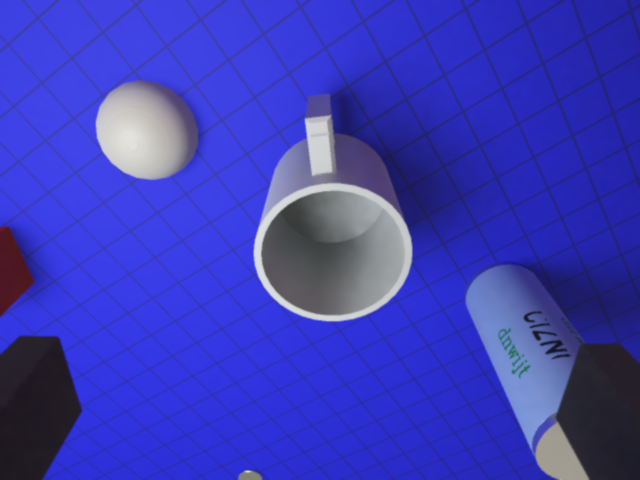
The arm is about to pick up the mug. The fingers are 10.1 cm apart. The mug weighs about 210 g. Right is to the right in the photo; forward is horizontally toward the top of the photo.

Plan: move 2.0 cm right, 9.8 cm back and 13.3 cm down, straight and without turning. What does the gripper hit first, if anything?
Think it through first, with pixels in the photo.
Path of the gripper's tip: [319, 379] to [358, 337]
Height above the table: 22.0 cm to 8.7 cm
Nothing is in the way.
Answer: Nothing
